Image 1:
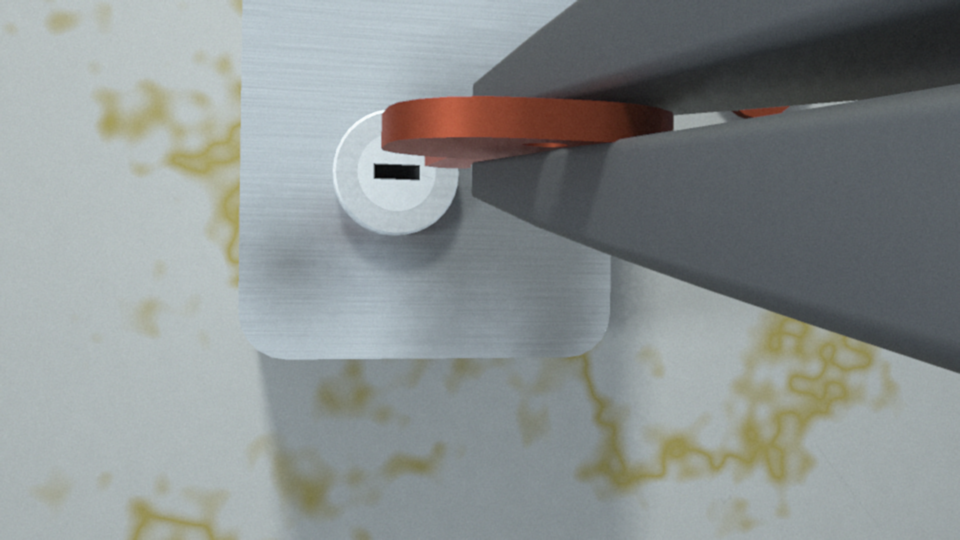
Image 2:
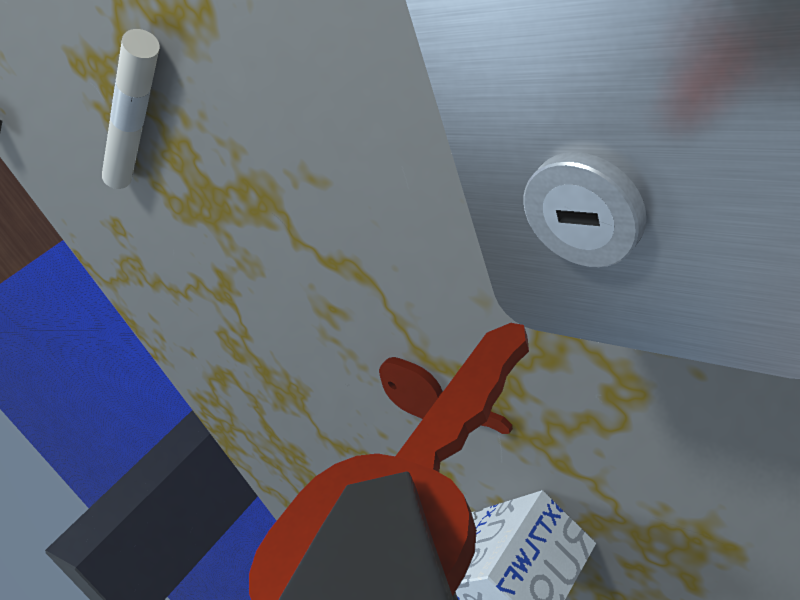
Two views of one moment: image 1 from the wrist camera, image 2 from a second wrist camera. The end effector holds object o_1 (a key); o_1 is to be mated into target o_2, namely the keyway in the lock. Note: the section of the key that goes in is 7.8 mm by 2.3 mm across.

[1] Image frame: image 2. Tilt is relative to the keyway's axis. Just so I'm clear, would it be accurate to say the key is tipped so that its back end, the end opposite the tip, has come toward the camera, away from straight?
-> No
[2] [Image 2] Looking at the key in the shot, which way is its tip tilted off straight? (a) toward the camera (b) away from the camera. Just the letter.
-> a
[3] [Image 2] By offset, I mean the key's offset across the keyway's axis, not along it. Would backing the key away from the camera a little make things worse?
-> No
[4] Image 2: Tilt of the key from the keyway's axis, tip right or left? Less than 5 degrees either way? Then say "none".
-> none
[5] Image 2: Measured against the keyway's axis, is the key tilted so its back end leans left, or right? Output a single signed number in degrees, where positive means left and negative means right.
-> -2
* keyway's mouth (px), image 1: [396, 171]
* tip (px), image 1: [448, 160]
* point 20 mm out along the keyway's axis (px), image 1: [411, 158]
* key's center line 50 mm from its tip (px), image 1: [544, 126]
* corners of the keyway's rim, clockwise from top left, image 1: [373, 163], [420, 164], [420, 180], [373, 179]
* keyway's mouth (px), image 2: [577, 217]
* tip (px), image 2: [519, 329]
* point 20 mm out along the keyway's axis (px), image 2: [523, 284]
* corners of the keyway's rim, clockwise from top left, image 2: [555, 209], [597, 212], [600, 226], [558, 222]
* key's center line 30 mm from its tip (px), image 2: [414, 477]
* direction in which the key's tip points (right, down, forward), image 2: [0.55, -0.65, 0.53]
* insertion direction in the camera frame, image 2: [0.57, -0.60, 0.56]
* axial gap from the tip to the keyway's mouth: 2.9 cm
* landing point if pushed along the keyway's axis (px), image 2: [599, 225]
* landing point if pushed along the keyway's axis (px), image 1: [419, 179]
